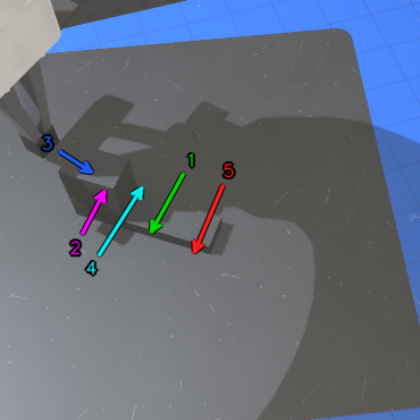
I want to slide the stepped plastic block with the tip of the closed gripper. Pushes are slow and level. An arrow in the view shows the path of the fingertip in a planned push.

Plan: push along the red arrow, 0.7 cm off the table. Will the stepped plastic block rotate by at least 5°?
Yes.

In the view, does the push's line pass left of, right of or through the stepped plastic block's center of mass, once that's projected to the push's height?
Right of it

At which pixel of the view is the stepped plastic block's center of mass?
(120, 196)

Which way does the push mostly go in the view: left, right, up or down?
down
